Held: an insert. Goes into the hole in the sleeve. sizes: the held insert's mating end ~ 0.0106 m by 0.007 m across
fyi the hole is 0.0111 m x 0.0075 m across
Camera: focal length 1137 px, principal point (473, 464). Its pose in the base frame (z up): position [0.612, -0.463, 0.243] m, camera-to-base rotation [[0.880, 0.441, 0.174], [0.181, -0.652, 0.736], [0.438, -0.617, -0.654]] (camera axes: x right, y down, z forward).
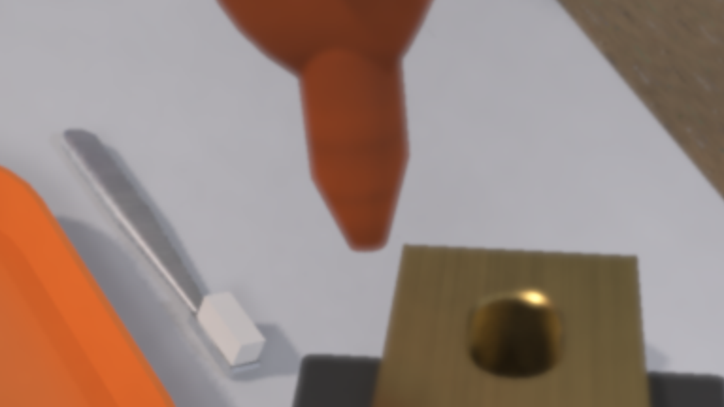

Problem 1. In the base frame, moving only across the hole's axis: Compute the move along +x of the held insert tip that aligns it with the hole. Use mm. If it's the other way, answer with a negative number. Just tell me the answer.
10.8
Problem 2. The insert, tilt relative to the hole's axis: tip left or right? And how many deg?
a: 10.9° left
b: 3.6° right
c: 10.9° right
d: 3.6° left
b
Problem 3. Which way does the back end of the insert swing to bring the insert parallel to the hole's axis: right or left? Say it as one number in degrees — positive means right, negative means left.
3.6
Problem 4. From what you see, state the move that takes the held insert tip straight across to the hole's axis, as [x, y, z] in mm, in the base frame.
[10.8, 1.1, 5.1]
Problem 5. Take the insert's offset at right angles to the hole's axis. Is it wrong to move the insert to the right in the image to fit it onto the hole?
No
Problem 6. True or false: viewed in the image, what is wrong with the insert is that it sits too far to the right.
False
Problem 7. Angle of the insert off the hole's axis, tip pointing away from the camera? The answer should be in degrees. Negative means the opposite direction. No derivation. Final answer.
-11.6
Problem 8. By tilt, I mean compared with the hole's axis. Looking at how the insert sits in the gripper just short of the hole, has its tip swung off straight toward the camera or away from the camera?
Its tip has swung 11.6° toward the camera.
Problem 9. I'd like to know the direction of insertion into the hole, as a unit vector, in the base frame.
[0.42, 0.04, -0.91]
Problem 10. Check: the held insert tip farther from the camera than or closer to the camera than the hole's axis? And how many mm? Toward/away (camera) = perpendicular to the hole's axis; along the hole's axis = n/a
Farther, 1.3 mm
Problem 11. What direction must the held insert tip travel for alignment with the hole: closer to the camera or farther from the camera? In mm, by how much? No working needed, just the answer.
Closer, 1.3 mm
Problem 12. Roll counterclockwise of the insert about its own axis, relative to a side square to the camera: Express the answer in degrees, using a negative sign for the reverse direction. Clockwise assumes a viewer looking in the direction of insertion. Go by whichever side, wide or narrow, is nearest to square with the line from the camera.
-10.0
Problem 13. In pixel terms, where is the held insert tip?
(369, 241)
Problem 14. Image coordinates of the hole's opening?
(515, 333)
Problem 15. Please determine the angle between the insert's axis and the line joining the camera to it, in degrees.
69.0°
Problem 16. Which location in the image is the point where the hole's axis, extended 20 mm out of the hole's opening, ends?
(527, 108)
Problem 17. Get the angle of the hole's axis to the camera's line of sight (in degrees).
52.7°
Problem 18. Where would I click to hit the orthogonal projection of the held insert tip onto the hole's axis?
(519, 251)
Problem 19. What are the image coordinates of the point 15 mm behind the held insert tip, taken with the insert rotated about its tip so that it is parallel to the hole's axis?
(359, 57)
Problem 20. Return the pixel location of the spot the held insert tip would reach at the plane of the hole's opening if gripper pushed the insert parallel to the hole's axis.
(373, 323)
